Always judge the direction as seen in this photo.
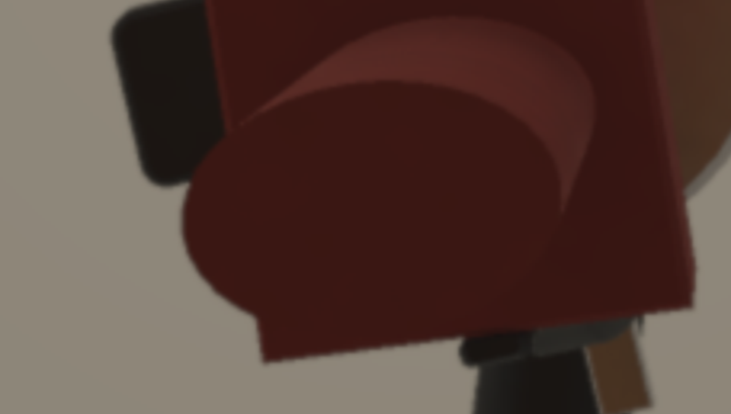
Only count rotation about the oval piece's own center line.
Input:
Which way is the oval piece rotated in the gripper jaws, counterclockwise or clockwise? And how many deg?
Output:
Clockwise, 5°
